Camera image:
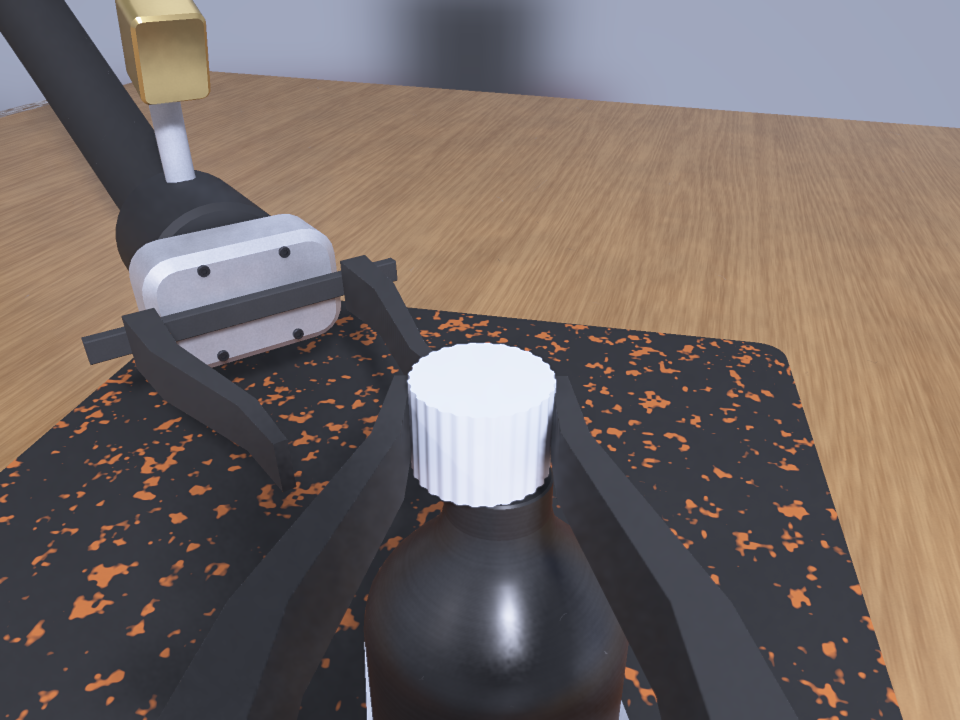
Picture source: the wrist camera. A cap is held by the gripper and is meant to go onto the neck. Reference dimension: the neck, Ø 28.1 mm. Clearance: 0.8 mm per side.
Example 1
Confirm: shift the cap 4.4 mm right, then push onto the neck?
Not yet. Tilt the cap's tail end 2° to the far side, pivoting on its leading end. Then make that move, and slide it straight on.
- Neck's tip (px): (498, 472)
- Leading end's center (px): (480, 461)
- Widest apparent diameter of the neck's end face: 106 px
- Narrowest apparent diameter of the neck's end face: 63 px
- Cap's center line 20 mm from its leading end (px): (481, 393)
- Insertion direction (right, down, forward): [0.00, 0.89, 0.46]
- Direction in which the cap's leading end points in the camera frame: [-0.01, 0.87, 0.49]
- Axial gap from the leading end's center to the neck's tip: 3.4 mm
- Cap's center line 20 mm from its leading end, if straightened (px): (480, 392)
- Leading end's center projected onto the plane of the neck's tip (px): (480, 472)
